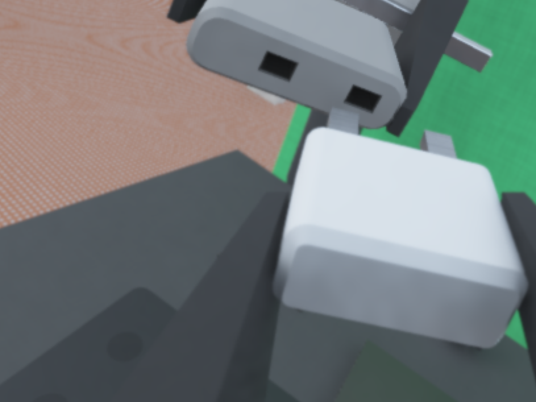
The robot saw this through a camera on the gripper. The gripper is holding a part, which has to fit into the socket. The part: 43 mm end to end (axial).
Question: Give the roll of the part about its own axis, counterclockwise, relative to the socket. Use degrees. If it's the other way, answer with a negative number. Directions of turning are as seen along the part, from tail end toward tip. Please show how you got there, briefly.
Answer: Across its tip, its midline runs from [330, 113] to [447, 142]
Matched to the socket, that would run from [334, 103] to [442, 151]
So it's rolled about 11° counterclockwise
Final answer: 11
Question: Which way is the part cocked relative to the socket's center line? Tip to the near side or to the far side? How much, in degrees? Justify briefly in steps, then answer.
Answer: Tip at [389, 127]
30 mm back along its center line: [395, 228]
If it were straight, that would be at [411, 233]
The difference has a component of 6.7 px to the near side
At about 4.38 px/mm, that's 6.7 / 4.38 = 1.5 mm
Its tail end leans asin(1.5 / 30) = 3° that way, so its tip points to the far side
Final answer: 3 deg to the far side
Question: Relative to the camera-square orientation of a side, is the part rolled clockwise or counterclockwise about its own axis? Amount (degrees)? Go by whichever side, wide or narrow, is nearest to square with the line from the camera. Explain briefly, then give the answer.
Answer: Across its tip, its midline runs from [330, 113] to [447, 142]
Square to the camera, that would run from [328, 131] to [450, 124]
So it's rolled about 19° clockwise
Final answer: 19 deg clockwise
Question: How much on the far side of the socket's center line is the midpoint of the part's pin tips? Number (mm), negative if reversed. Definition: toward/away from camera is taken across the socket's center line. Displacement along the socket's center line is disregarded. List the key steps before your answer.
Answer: Tip at [389, 127], socket at [321, 83]
Gap along the axis ≈ 7.5 mm
Pushed straight in, it lands at [385, 109]
Its miss has a component of 33.0 px to the far side
Scale that way ≈ 3.55 px/mm
Offset = 33.0 / 3.55 = 9.3 mm
Final answer: 9.3
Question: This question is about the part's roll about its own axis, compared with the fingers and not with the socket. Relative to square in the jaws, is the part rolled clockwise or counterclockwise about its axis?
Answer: clockwise
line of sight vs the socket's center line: 31 deg
